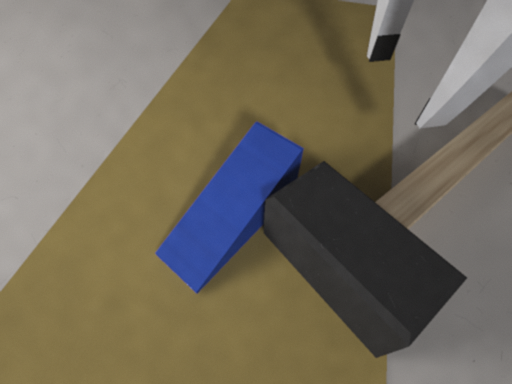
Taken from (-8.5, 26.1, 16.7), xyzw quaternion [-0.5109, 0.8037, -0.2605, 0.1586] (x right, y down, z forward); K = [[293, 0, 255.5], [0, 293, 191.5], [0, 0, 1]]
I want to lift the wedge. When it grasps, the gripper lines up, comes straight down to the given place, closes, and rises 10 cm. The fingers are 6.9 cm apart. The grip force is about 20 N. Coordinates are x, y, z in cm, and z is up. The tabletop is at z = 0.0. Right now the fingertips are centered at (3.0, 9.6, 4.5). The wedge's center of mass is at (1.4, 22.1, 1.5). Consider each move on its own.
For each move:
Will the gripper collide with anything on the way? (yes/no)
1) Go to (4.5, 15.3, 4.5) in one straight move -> no
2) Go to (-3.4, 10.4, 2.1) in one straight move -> no
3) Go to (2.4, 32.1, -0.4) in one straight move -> yes
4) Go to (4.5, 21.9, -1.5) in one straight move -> yes
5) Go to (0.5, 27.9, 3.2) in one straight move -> yes
